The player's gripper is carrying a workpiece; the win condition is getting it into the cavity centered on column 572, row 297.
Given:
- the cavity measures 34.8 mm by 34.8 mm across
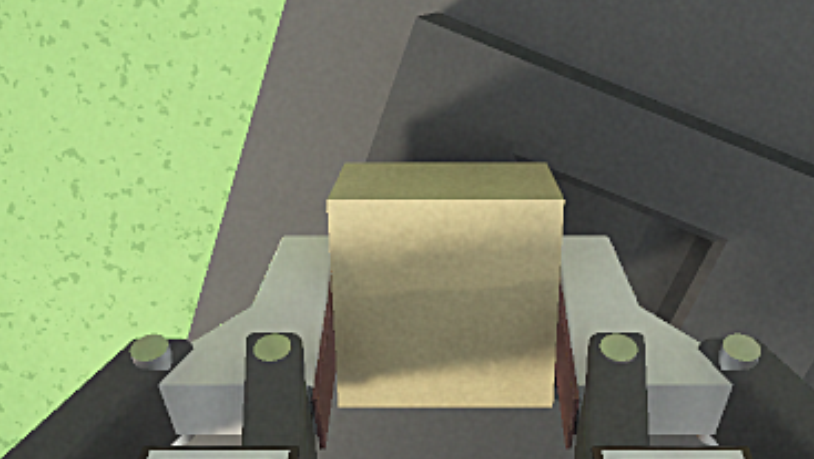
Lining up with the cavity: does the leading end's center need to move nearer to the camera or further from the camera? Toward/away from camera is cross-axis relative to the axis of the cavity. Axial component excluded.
further
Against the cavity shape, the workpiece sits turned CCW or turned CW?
CCW
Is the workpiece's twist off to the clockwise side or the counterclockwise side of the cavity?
counterclockwise
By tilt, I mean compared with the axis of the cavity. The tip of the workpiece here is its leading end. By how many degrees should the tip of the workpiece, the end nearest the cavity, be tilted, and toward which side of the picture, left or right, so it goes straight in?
5° to the right
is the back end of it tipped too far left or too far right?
right
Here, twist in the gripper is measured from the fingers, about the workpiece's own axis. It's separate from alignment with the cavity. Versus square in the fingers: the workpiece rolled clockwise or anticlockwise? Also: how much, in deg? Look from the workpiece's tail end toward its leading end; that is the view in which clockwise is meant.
0°
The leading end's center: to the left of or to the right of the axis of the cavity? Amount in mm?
21.1 mm left
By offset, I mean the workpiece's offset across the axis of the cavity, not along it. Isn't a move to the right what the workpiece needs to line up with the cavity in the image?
Yes
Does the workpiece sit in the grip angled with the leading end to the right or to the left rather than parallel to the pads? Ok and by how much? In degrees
0°
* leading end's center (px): (445, 257)
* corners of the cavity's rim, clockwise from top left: (517, 164), (715, 244), (623, 417), (440, 346)
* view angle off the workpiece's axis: 20°
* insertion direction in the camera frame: [0.09, -0.33, 0.94]
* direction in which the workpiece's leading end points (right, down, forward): [0.00, -0.37, 0.93]
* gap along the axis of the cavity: 6.8 mm
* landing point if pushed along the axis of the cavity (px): (449, 245)
